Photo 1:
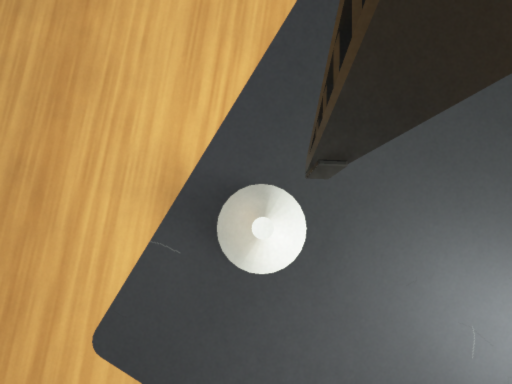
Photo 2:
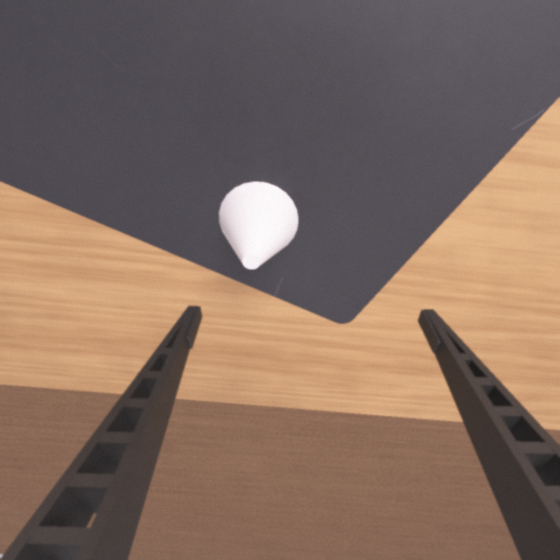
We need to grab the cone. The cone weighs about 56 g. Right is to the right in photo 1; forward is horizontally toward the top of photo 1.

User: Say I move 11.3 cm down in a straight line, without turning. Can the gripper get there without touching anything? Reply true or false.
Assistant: false
